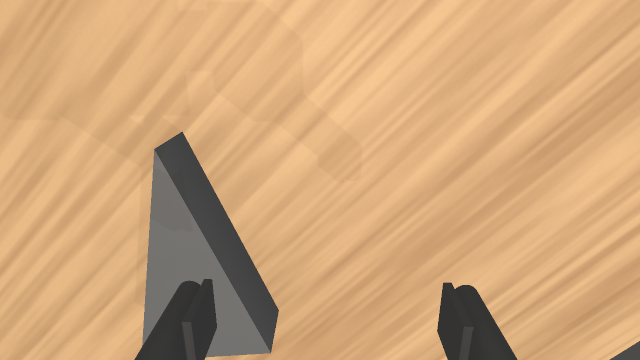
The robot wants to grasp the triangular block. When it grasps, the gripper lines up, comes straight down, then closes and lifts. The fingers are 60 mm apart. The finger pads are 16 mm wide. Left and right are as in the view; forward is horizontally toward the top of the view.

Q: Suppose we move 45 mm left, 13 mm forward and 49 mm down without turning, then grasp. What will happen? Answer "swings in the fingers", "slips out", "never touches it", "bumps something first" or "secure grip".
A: secure grip

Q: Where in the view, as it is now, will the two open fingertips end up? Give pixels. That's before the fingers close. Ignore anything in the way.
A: (129, 191) and (287, 193)

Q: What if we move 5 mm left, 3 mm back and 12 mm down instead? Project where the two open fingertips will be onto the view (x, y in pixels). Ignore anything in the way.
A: (209, 286) and (409, 289)

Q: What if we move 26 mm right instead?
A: (311, 304) and (538, 308)
